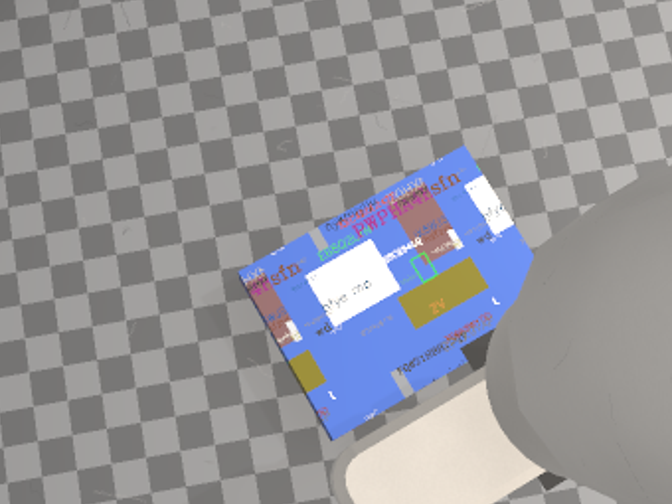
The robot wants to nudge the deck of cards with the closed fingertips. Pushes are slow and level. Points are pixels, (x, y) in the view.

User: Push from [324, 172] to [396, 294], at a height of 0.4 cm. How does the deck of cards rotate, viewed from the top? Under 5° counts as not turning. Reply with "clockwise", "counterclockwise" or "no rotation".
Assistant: no rotation
